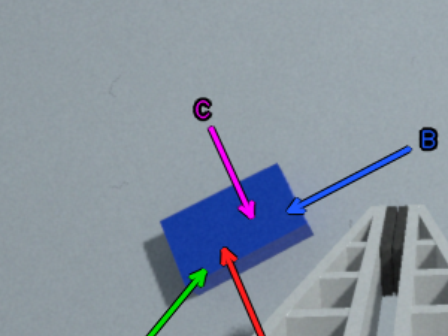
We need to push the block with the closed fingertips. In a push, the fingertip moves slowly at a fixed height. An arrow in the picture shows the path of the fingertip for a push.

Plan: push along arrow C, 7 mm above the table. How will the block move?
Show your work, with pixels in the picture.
The push goes from (211, 128) to (251, 216).
In the picture, it goes mostly down.
The center of mass is at (238, 228).
The push's line passes right of the center of mass.
Pushing down, right of the center of mass, turns it clockwise.
Answer: It slides, and turns clockwise by about 30° (seen from above).
